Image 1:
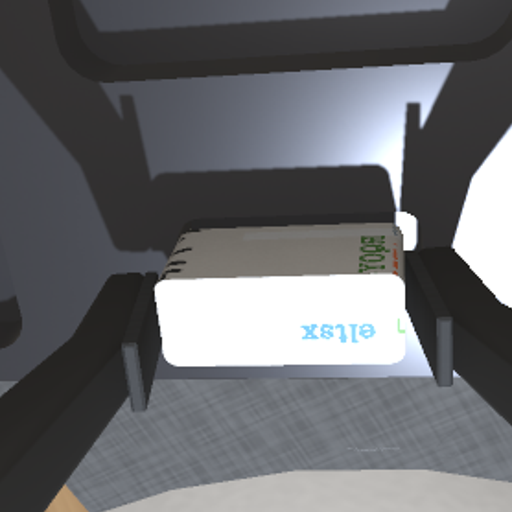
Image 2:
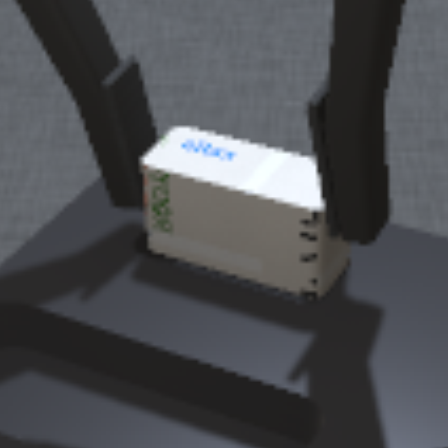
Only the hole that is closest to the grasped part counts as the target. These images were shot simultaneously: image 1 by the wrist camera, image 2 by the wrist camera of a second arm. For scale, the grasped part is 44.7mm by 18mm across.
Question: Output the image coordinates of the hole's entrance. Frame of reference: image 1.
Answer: (300, 265)
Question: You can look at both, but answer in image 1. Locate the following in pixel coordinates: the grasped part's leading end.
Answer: (291, 267)
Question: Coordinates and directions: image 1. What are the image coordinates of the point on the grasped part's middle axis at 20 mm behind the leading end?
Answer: (281, 313)
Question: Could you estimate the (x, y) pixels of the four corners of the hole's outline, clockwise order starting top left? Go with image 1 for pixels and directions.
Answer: (174, 219), (422, 210), (422, 311), (189, 315)
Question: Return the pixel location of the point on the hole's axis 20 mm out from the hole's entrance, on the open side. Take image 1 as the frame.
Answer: (290, 314)
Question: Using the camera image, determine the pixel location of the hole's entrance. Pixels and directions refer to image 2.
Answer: (240, 252)
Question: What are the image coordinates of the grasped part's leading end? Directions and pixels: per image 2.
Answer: (247, 252)
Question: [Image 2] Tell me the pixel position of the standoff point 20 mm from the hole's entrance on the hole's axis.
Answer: (241, 177)
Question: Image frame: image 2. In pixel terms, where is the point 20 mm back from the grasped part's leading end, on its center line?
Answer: (246, 178)
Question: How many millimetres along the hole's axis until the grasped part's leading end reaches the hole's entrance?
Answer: 0.5 mm
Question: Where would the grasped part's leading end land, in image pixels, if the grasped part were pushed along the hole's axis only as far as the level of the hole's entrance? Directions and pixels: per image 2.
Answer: (247, 254)
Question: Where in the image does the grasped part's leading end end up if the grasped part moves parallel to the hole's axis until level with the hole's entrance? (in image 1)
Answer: (292, 266)
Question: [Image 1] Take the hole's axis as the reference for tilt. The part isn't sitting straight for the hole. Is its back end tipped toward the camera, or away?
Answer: Toward
